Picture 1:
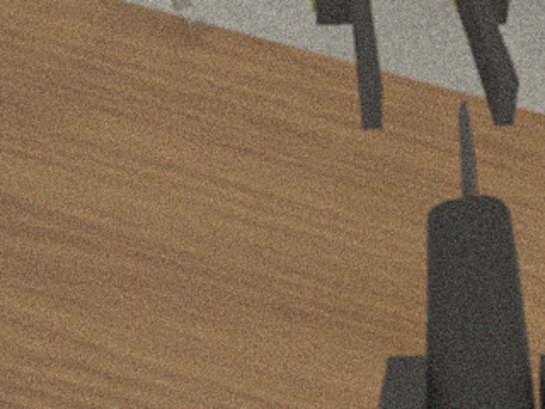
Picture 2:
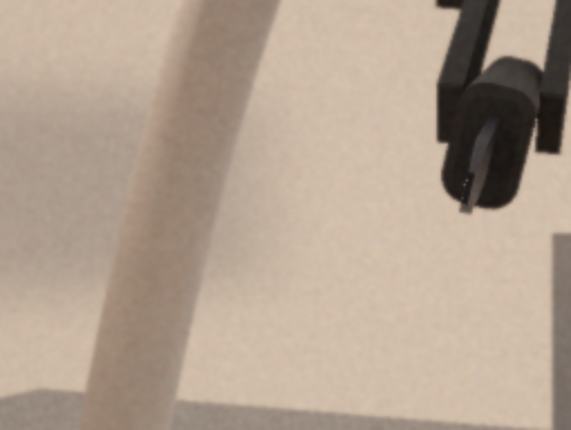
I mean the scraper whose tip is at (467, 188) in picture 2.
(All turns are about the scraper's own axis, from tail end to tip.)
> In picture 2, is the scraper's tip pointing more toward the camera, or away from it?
Toward
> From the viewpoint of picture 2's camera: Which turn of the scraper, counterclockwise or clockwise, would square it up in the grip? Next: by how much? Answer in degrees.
Counterclockwise, 8°
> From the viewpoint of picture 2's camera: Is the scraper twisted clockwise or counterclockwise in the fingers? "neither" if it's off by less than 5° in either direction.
Clockwise
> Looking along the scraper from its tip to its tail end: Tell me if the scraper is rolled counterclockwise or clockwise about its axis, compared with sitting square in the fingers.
Clockwise
